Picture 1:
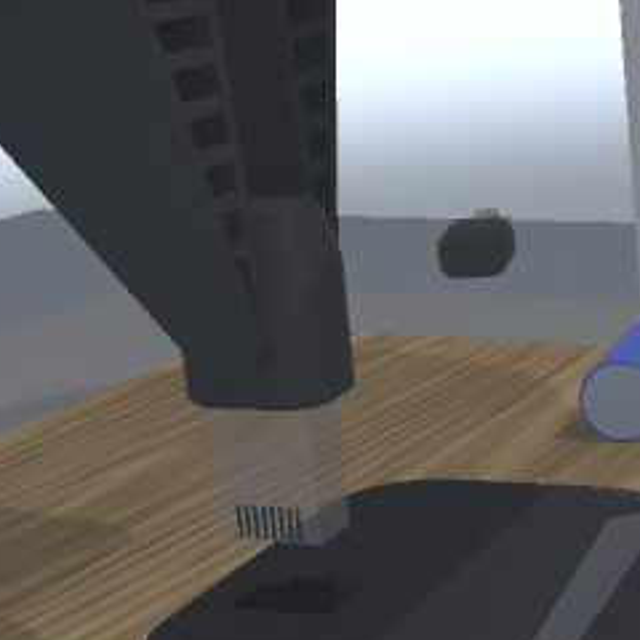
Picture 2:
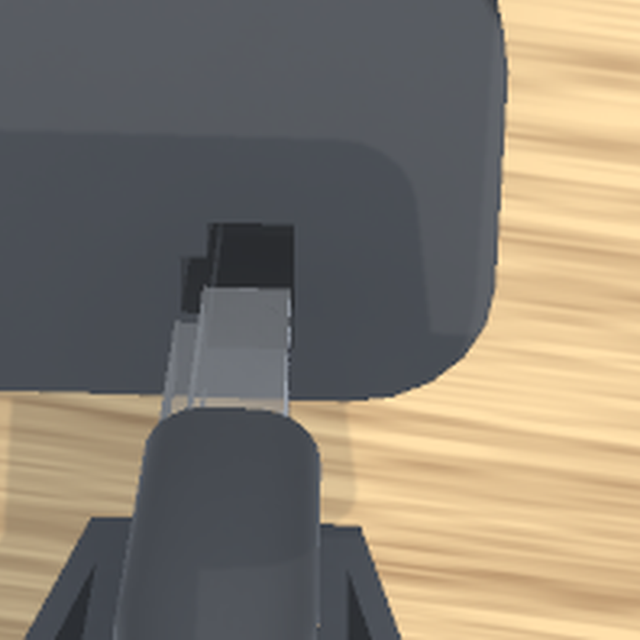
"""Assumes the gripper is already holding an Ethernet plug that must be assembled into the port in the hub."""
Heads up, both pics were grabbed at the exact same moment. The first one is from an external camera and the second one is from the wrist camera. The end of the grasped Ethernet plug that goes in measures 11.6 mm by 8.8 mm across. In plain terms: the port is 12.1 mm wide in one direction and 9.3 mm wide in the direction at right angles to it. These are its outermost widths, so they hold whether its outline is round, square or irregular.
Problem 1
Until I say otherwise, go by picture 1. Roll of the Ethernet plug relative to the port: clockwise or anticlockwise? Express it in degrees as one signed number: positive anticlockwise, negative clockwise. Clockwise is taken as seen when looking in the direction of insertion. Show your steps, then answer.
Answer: Across its tip, its midline runs from (238, 529) to (335, 536)
Matched to the port, that would run from (238, 529) to (335, 536)
So it's rolled about 0°
Answer: 0

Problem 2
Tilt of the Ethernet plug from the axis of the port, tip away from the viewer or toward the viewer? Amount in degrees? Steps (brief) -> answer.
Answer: If it were straight, the Ethernet plug would be seen about 71° from end-on
It's seen about 72° from end-on
Its back end leans 72 - 71 = 1° away from the viewer, so its tip points toward the viewer
Answer: 1 deg toward
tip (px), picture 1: (286, 533)
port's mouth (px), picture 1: (294, 598)
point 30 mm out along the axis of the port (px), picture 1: (263, 322)
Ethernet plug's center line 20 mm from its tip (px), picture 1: (266, 347)
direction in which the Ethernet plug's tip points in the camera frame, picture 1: [0.09, 0.98, 0.20]
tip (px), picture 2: (247, 349)
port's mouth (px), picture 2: (250, 286)
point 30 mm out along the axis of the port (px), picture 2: (221, 600)
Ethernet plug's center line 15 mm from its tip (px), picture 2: (232, 503)
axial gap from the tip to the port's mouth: 7.4 mm
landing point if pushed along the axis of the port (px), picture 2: (252, 286)
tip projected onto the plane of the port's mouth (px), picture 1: (294, 599)
